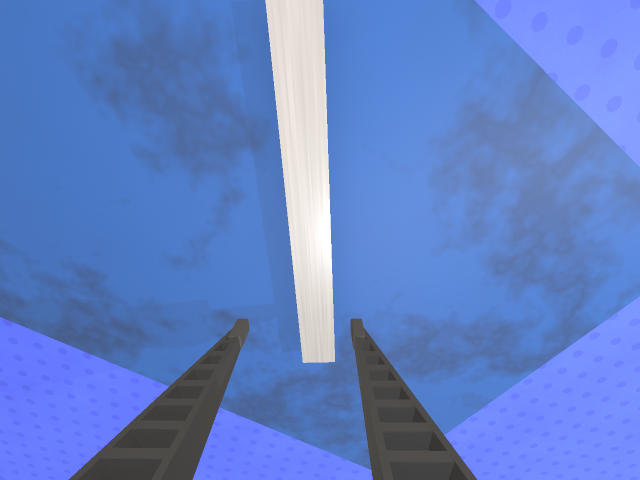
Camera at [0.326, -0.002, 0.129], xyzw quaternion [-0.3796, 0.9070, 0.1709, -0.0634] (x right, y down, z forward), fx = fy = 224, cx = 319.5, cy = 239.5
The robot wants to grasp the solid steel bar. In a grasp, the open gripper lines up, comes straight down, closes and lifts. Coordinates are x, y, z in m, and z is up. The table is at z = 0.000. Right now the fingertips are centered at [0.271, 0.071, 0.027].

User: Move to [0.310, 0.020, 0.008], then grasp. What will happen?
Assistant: It's held firmly, and lifts cleanly.

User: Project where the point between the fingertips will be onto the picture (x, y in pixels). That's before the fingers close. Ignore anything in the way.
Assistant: [314, 206]
